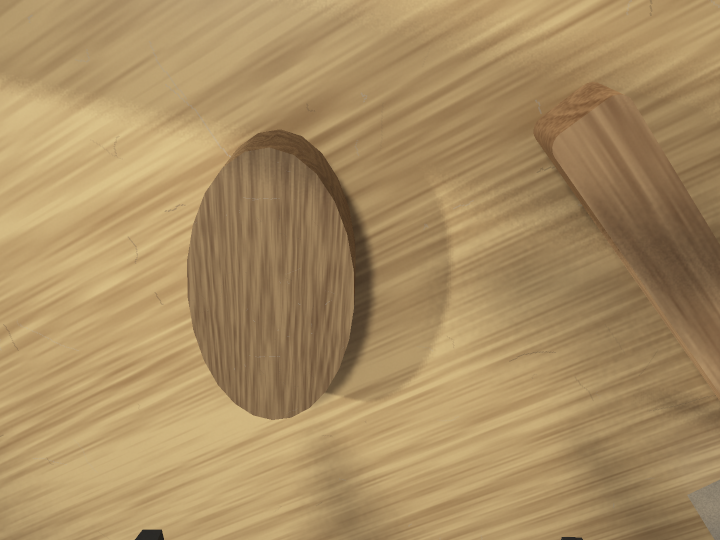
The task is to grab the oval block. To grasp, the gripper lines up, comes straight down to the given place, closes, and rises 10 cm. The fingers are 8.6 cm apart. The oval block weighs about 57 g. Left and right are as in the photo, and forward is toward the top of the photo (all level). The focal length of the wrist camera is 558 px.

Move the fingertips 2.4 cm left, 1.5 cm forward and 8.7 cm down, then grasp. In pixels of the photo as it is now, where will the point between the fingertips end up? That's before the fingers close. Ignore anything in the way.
(293, 283)

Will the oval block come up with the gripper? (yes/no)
yes

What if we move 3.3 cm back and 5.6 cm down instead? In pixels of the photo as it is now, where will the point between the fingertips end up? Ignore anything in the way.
(363, 455)

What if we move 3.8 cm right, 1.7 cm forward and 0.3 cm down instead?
(546, 473)

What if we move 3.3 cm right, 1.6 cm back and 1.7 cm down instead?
(490, 523)

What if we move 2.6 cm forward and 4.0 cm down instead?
(363, 334)

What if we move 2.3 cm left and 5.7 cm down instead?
(288, 372)
